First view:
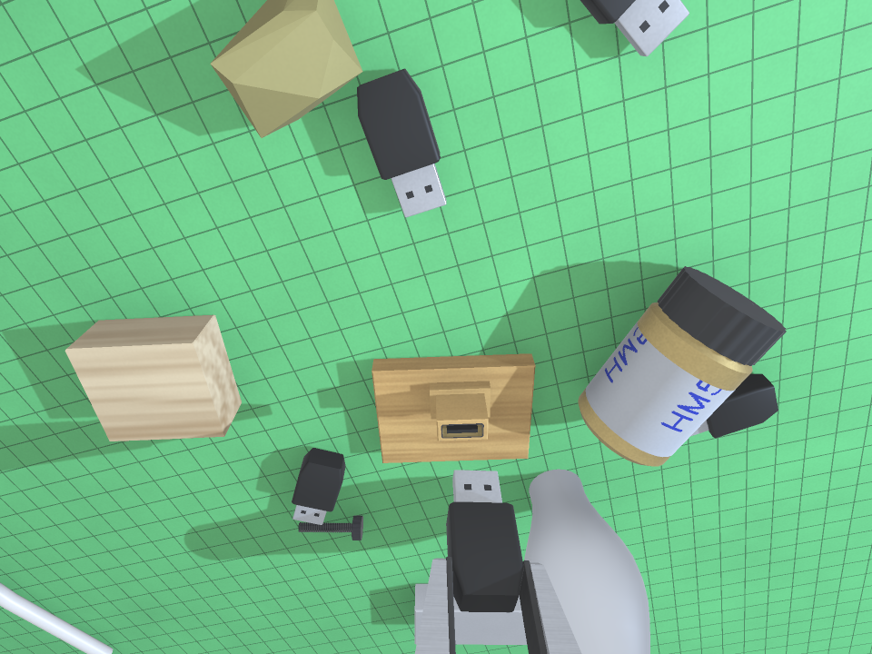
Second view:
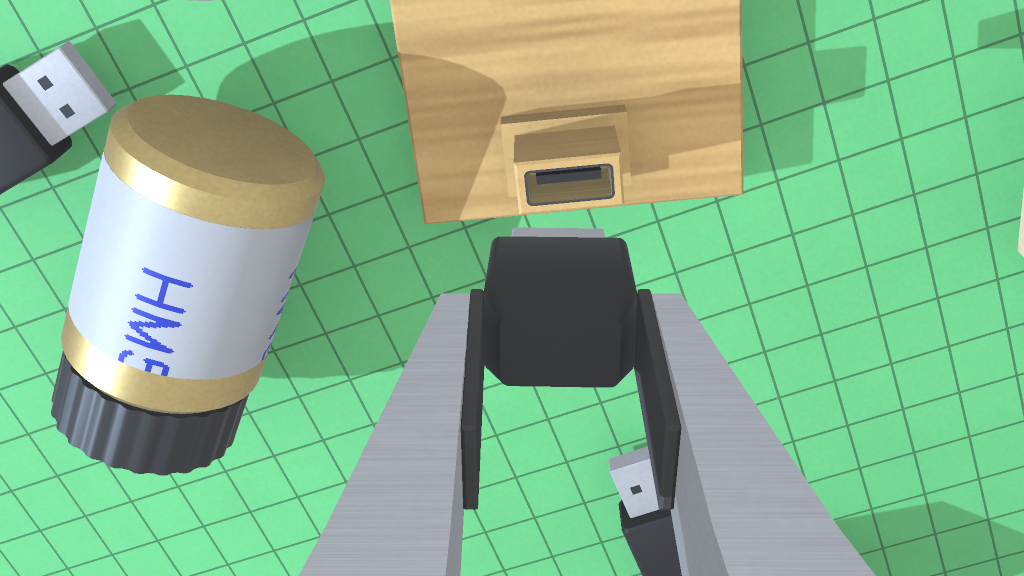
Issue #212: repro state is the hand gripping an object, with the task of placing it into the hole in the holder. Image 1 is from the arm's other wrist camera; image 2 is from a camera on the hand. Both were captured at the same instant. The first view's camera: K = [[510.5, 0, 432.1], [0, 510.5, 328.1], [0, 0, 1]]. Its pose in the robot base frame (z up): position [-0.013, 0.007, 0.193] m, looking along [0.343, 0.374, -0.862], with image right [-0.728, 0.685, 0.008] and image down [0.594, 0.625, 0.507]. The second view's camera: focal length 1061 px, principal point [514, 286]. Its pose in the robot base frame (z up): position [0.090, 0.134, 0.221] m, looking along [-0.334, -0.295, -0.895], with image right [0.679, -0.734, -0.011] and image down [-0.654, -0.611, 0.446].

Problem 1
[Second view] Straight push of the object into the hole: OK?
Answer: Not yet. Tilt the object's back end 5 deg away from the viewer, pivoting on its tip. Turn it 6 deg anticlockwise, as seen from its back end. Move the object 2.3 mm to the right and 0.8 mm toward the viewer. Then push it straight in.
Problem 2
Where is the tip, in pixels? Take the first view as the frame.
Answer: [474, 475]
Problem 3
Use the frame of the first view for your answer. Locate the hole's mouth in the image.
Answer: [462, 430]
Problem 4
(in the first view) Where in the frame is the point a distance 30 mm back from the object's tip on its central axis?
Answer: [486, 583]
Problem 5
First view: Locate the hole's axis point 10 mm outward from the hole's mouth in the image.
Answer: [464, 454]
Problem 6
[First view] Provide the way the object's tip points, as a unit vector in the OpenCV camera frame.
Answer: [-0.02, -0.59, 0.81]
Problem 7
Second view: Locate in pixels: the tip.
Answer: [557, 243]
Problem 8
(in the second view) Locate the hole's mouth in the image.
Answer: [569, 184]
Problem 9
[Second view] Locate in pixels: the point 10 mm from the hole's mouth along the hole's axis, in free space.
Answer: [572, 210]
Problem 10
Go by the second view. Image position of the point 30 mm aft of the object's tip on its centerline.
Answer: [559, 335]
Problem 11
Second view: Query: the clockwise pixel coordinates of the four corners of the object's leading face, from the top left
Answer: [512, 226], [603, 227], [602, 260], [512, 259]
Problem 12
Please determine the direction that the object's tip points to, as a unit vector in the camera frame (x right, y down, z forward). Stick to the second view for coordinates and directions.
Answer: [0.03, -0.36, 0.93]
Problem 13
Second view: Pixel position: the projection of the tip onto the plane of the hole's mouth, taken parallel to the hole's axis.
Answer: [554, 191]
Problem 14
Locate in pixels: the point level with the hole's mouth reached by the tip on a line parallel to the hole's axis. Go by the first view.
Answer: [470, 428]
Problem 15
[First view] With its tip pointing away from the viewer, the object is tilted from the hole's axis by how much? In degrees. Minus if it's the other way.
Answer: -6
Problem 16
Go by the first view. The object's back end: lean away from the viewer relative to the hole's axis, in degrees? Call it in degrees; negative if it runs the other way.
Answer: 6
